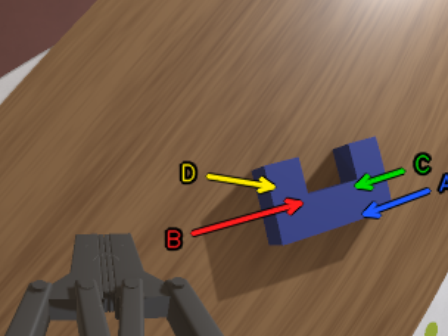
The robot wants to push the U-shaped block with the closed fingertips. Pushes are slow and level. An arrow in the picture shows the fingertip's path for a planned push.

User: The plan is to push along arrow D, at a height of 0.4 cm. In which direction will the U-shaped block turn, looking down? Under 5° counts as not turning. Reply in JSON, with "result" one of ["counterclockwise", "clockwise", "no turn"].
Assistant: {"result": "no turn"}
